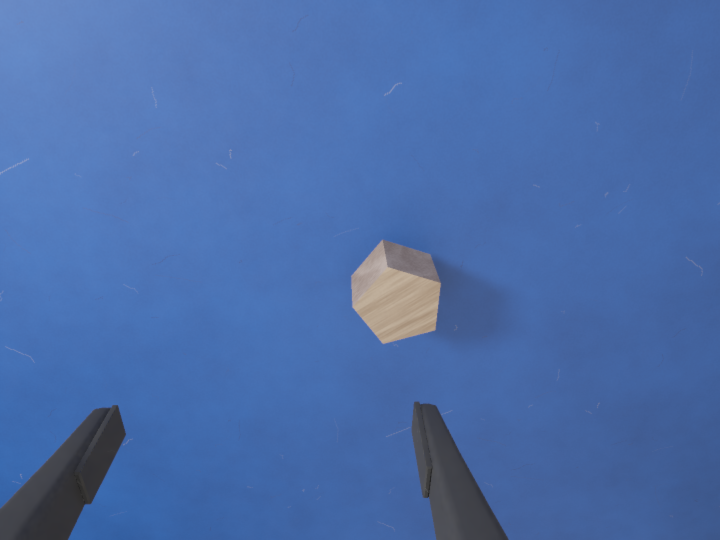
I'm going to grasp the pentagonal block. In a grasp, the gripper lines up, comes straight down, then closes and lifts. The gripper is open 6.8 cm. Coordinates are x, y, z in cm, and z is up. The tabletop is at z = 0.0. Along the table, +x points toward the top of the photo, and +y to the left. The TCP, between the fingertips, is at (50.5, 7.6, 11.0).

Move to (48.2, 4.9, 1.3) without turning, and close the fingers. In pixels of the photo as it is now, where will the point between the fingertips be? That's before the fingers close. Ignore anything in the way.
(363, 293)

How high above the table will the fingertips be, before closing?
1.3 cm

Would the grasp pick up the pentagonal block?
Yes.
